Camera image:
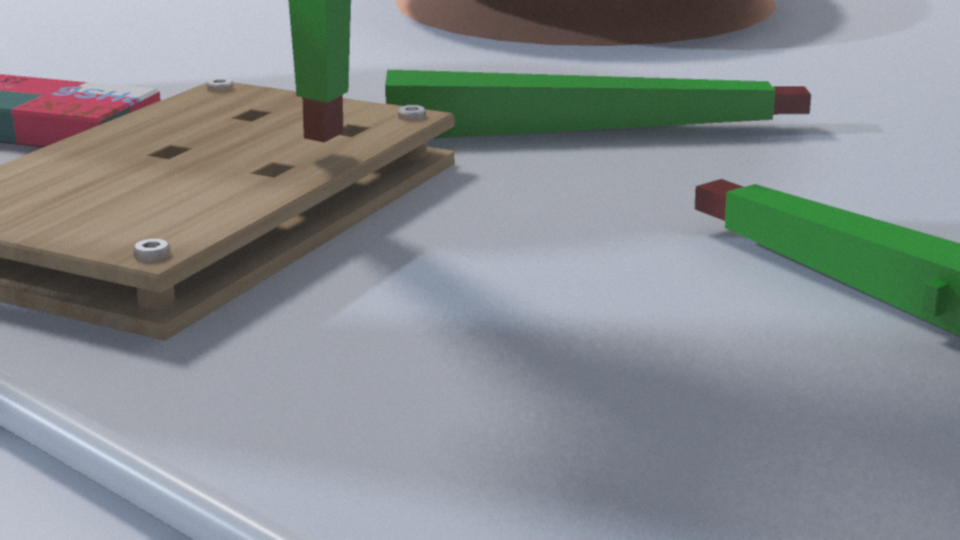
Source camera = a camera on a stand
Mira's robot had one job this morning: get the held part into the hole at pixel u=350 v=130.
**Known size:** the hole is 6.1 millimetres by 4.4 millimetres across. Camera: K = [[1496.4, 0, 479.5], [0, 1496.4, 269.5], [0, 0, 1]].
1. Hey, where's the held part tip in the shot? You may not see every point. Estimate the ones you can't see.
[323, 135]
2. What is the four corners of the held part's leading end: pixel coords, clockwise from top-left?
[303, 138], [323, 128], [343, 132], [324, 143]
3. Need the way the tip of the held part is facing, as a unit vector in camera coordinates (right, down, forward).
[-0.02, 0.91, 0.42]
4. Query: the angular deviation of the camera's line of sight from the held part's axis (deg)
70
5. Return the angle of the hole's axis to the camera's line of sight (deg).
73
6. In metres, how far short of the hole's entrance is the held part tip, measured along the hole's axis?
0.0032 m
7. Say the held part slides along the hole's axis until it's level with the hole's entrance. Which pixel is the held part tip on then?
[324, 154]
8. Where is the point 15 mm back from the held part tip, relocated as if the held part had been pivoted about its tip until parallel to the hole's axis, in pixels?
[319, 45]
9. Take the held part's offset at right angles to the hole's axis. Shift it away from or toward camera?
Away
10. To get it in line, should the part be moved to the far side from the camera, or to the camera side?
To the far side from the camera, 13.0 mm.
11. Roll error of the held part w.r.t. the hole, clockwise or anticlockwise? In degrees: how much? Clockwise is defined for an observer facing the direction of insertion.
1 deg clockwise
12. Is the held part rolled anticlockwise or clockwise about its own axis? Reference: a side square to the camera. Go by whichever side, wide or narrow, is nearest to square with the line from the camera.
Clockwise
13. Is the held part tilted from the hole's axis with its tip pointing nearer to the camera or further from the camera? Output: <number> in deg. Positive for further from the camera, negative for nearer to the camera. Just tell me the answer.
2
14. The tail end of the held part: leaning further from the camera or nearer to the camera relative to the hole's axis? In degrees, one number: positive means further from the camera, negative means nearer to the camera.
-2
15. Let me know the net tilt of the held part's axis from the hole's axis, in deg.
2
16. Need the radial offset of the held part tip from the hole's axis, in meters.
0.0137
